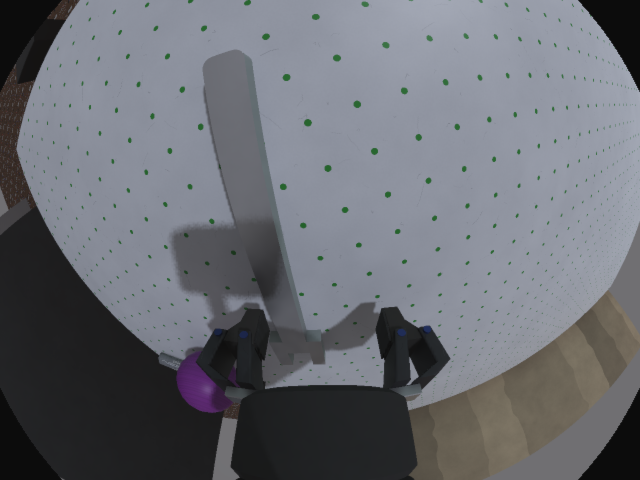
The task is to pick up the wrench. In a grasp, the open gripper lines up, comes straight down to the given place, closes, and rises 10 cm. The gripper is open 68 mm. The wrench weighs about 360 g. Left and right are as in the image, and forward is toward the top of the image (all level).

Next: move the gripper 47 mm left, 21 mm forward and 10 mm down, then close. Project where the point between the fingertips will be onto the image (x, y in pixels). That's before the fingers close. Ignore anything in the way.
[242, 283]

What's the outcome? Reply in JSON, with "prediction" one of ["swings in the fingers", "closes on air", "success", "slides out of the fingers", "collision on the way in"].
{"prediction": "success"}
